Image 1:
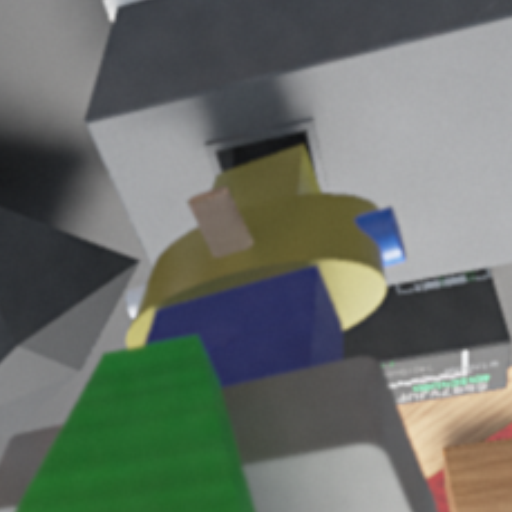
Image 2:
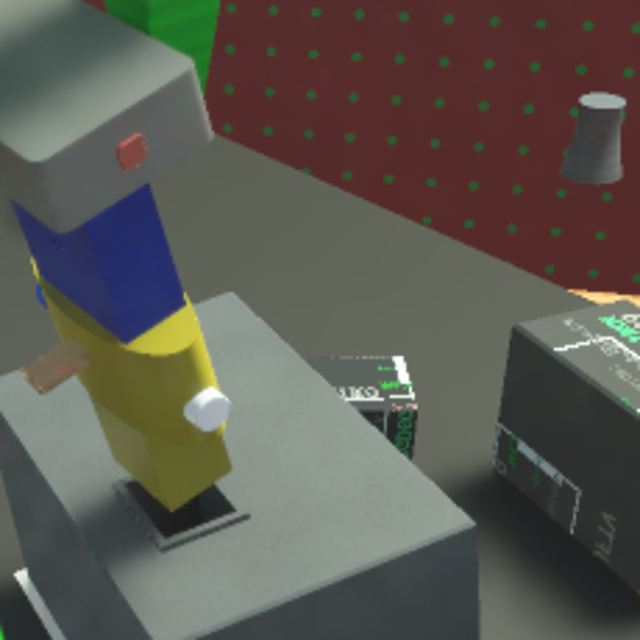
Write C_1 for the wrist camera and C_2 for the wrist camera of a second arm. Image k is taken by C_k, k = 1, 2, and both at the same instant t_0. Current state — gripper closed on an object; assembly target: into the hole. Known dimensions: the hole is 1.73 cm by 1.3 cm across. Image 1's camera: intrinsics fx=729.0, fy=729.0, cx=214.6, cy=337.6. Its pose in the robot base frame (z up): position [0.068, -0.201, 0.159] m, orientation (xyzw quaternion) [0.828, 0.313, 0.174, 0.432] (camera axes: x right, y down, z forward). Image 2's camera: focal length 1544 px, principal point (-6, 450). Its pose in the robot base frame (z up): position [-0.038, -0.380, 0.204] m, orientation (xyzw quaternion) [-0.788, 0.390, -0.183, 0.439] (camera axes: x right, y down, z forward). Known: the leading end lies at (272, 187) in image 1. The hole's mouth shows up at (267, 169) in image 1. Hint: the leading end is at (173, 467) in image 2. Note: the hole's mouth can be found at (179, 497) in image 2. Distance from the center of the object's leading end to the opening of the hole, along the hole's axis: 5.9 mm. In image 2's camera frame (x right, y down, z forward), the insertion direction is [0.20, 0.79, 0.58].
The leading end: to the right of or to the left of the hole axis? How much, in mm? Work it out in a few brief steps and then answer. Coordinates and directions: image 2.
Leading end at (173, 467), hole at (179, 497)
Gap along the axis ≈ 5.9 mm
Pushed straight in, it lands at (178, 494)
Its miss has a component of 0.6 px left
Scale that way ≈ 6.01 px/mm
Offset = 0.6 / 6.01 = 0.1 mm
Final answer: left, 0.1 mm
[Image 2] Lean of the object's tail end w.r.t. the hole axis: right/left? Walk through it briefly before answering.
Leading end at (173, 467)
50 mm back along its center line: (90, 232)
If it were straight, that would be at (126, 200)
The difference has a component of 40.2 px left
At about 6.91 px/mm, that's 40.2 / 6.91 = 5.8 mm
Its tail end leans asin(5.8 / 50) = 7° that way, so its leading end points right
Final answer: left
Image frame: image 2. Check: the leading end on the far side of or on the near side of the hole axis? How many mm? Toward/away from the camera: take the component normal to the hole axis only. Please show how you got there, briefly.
Image 2: leading end at (173, 467), hole at (179, 497)
Image 1: leading end at (272, 187), hole at (267, 169)
Let g be the gap along the axis, d the offset away from image 2's camera, and s the offset to the right in image 2
s ≈ -0.1 mm
In image 2 it looks 5.0 mm out along the axis: 0.78 g + 0.62 d = 5.0
In image 1 it looks 0.7 mm across the axis (right is positive): 0.99 d - 0.13 s = 0.7
Solving: g = 5.9 mm, d = 0.7 mm
Final answer: far side, 0.7 mm
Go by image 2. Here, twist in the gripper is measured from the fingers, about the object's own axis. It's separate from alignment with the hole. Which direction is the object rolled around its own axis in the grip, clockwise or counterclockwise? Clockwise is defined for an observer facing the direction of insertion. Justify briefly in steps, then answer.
Across its leading end, its midline runs from (144, 487) to (202, 447)
Square in the fingers, that would run from (141, 483) to (205, 450)
So it's rolled about 10° counterclockwise
Final answer: counterclockwise
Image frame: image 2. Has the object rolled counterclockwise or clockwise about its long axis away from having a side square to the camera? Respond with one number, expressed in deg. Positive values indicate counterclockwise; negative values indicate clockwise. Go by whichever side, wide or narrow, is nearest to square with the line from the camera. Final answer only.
21
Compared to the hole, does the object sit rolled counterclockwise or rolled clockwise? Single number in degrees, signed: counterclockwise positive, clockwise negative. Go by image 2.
9
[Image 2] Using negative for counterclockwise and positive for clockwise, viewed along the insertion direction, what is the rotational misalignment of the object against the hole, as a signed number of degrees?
-9°
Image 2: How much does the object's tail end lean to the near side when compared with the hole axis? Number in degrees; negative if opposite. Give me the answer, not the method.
7
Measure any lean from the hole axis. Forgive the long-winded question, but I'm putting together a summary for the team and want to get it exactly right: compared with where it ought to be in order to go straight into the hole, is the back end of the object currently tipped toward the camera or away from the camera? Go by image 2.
Toward
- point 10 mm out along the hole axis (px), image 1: (269, 201)
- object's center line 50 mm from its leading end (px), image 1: (238, 368)
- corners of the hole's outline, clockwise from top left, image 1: (214, 151), (306, 129), (319, 187), (232, 206)
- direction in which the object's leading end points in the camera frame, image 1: [0.15, -0.63, 0.76]
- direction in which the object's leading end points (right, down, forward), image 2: [0.31, 0.68, 0.66]
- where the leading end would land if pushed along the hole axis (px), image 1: (271, 169)
